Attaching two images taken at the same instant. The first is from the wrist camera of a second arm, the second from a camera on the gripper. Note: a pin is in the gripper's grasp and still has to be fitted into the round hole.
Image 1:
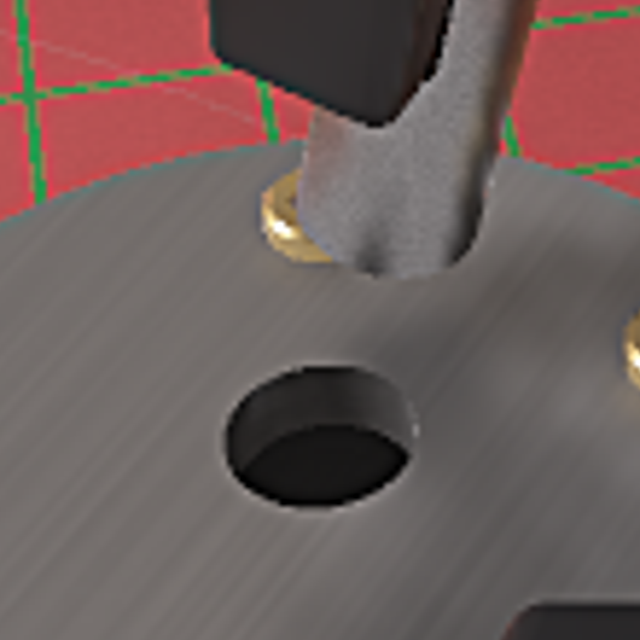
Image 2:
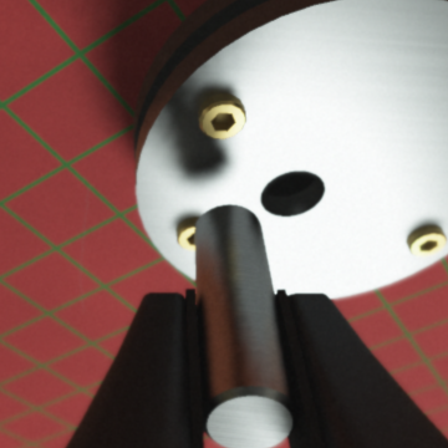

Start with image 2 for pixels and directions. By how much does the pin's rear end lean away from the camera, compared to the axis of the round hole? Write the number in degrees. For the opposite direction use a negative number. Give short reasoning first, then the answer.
Tip at (228, 229)
30 mm back along its center line: (244, 381)
If it were straight, that would be at (262, 412)
The difference has a component of 28.1 px nearer to the camera
At about 4.13 px/mm, that's 28.1 / 4.13 = 6.8 mm
Its rear end leans asin(6.8 / 30) = 13° that way, so its tip points further from the camera
Final answer: -13
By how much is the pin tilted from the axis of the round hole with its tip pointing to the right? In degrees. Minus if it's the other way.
2
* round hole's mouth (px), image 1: (321, 435)
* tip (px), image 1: (385, 220)
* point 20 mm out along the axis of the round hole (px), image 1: (288, 169)
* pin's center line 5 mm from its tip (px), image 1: (400, 156)
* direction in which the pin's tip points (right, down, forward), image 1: [-0.25, 0.70, 0.67]
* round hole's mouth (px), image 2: (292, 194)
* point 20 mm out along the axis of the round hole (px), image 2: (323, 295)
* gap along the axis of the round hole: 6.1 mm
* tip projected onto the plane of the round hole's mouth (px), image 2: (222, 201)
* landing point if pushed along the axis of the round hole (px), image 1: (392, 296)
